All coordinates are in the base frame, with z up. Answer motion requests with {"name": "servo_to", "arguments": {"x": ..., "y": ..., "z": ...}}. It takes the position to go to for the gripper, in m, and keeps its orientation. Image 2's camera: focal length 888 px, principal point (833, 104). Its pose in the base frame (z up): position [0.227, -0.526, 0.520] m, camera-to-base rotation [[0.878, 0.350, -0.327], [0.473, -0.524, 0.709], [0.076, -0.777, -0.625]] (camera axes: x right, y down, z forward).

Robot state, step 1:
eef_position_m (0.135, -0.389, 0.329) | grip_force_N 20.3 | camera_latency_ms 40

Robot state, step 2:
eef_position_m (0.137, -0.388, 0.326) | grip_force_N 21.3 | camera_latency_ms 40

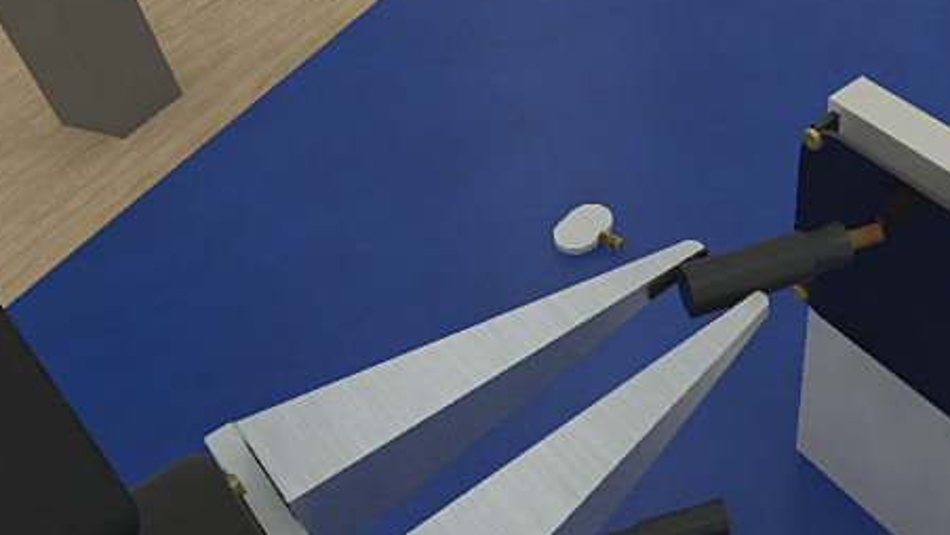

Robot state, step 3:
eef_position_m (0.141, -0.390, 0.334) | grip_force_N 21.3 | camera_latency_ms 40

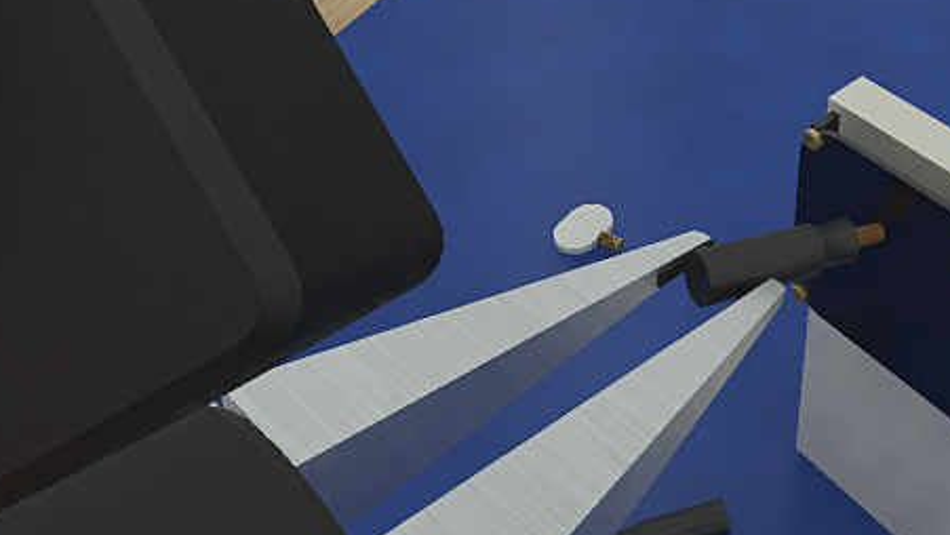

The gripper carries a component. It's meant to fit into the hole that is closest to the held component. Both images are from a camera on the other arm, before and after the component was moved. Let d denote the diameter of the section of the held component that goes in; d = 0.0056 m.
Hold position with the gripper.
{"name": "servo_to", "arguments": {"x": 0.141, "y": -0.390, "z": 0.334}}
